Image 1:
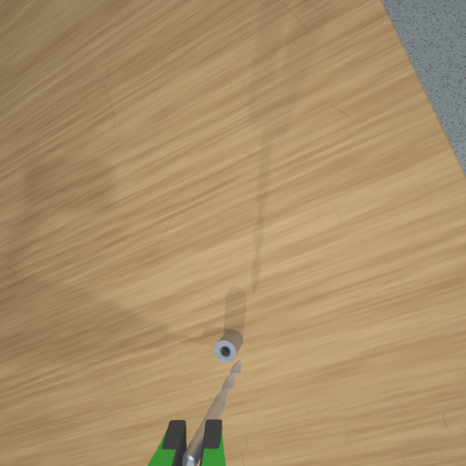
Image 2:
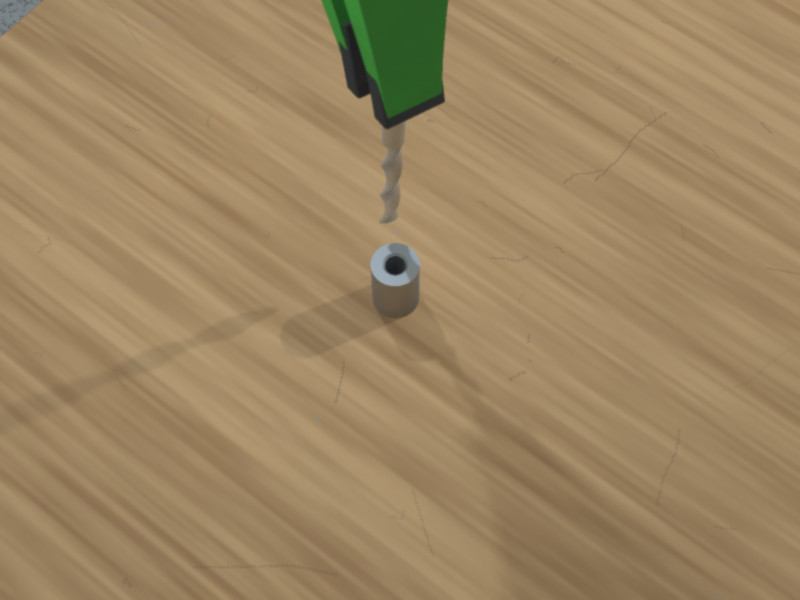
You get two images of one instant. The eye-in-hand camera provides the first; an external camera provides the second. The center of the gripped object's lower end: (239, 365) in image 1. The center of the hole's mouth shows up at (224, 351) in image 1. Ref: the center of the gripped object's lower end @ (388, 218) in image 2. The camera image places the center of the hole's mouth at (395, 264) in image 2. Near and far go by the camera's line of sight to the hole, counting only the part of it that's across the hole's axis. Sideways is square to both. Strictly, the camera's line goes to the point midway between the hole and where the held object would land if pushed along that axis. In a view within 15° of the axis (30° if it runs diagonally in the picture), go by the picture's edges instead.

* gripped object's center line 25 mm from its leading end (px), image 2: (390, 180)
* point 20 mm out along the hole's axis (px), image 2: (394, 235)
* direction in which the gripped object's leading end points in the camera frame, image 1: [0.27, -0.04, 0.96]
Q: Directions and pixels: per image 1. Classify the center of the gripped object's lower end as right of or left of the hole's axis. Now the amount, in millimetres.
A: 13.9 mm right
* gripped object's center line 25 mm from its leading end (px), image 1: (229, 384)
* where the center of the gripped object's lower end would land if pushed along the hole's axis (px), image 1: (241, 360)
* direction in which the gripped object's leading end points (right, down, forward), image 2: [-0.04, 0.45, 0.89]
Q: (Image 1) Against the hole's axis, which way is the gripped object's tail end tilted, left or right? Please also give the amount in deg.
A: 0°
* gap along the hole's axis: 8.4 mm
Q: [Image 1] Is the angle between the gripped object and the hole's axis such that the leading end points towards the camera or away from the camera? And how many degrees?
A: 2° towards
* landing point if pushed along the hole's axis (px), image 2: (389, 230)
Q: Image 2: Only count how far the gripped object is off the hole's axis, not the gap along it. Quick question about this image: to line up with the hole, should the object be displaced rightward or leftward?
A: It should be displaced rightward.
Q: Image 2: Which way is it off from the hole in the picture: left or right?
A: Left
